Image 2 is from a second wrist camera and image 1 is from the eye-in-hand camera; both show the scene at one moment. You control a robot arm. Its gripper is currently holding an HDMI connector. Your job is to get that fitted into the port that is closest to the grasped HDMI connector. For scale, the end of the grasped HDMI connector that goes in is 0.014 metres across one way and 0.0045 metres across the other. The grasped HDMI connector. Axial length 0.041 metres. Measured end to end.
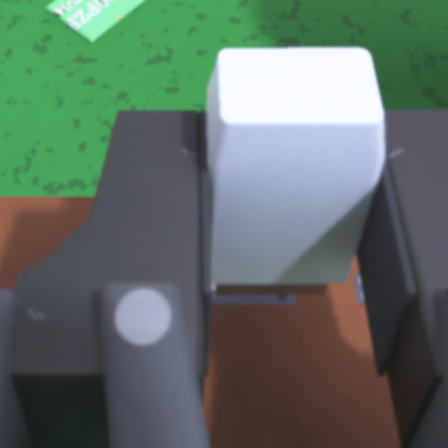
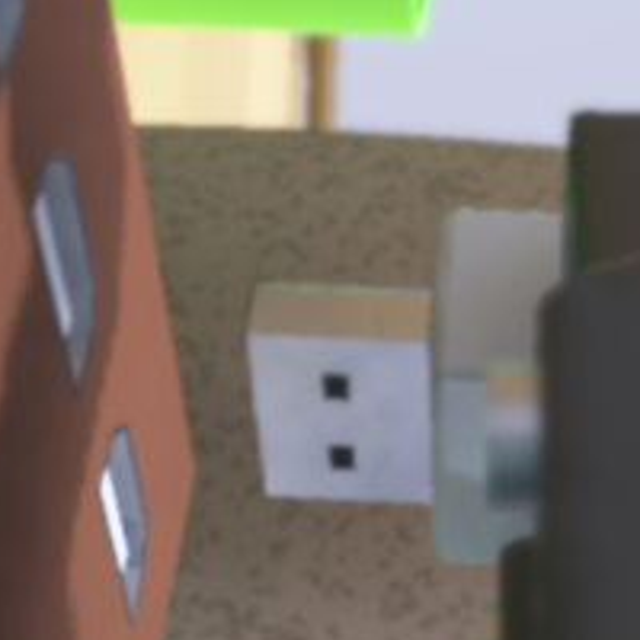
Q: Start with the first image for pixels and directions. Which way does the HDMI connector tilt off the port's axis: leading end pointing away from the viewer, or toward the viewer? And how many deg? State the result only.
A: 0°
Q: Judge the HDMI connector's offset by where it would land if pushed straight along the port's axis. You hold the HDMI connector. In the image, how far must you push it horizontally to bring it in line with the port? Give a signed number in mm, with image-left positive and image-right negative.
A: +3.9 mm
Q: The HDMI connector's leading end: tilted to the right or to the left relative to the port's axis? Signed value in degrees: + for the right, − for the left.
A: 0
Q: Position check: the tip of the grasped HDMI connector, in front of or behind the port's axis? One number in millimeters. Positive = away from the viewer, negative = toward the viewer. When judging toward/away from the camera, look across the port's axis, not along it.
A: -3.5
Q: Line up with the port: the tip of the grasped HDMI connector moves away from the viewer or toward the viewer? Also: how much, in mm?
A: Away, 3.5 mm
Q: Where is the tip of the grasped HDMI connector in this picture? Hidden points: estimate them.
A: (268, 278)
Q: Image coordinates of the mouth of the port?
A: (239, 282)
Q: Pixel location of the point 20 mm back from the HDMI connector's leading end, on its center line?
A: (280, 199)
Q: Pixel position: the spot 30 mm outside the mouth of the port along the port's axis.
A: (250, 168)
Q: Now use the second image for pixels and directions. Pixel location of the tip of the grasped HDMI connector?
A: (259, 379)
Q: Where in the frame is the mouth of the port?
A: (68, 264)
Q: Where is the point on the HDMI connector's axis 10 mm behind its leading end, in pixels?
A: (458, 388)
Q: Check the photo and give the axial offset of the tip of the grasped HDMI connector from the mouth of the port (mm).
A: 10.2 mm
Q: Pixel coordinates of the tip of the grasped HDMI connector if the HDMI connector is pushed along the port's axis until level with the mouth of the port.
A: (58, 369)
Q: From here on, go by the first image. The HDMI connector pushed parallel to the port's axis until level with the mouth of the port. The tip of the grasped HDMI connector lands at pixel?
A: (263, 311)
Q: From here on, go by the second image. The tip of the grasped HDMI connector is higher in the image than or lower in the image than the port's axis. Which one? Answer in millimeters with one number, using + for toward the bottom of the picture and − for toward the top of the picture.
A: 5.2
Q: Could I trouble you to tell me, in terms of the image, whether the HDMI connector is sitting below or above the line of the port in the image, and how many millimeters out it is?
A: Below, 5.2 mm
